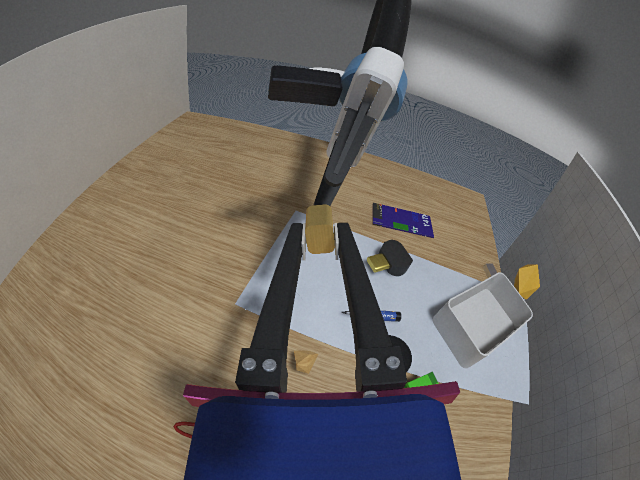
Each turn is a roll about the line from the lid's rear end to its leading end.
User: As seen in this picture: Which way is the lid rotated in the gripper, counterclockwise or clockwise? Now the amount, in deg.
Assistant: Counterclockwise, 5 degrees
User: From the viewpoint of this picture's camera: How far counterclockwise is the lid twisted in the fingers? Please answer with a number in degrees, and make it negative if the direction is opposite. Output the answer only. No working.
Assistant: 5
